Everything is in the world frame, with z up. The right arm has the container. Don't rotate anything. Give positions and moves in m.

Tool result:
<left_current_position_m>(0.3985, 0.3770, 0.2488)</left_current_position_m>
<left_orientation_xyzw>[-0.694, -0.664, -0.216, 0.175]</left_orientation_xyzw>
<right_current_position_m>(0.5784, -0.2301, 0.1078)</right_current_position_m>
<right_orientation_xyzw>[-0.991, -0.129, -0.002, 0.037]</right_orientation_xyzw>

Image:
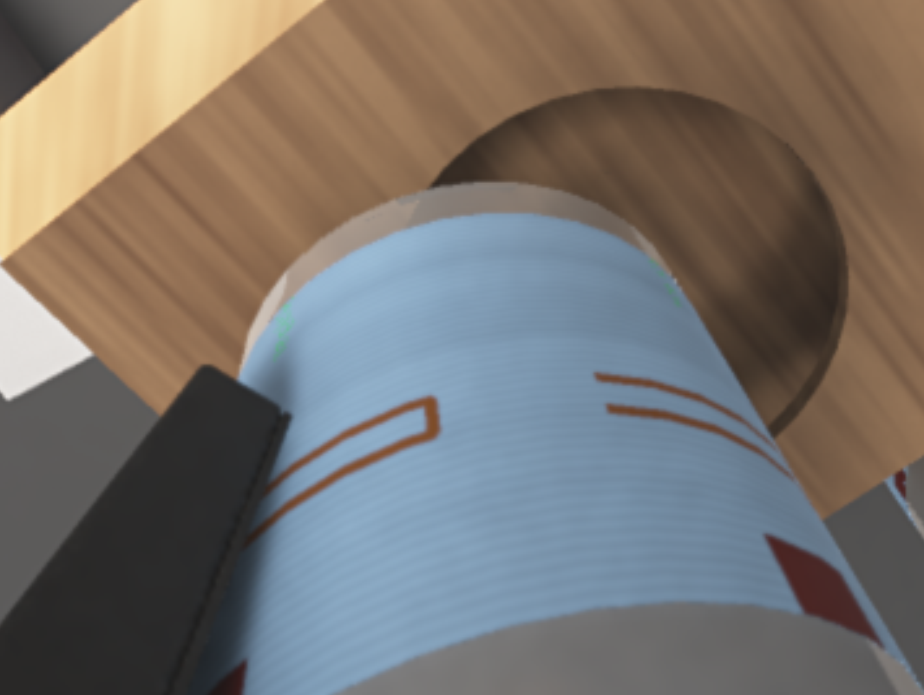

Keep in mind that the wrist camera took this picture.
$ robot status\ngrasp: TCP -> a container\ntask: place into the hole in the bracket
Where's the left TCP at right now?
(0.3985, 0.3770, 0.2488)
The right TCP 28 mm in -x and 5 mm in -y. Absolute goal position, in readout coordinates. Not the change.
(0.5504, -0.2351, 0.1078)
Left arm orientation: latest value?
[-0.694, -0.664, -0.216, 0.175]
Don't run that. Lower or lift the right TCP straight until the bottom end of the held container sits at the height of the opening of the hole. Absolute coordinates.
(0.5784, -0.2301, 0.1018)
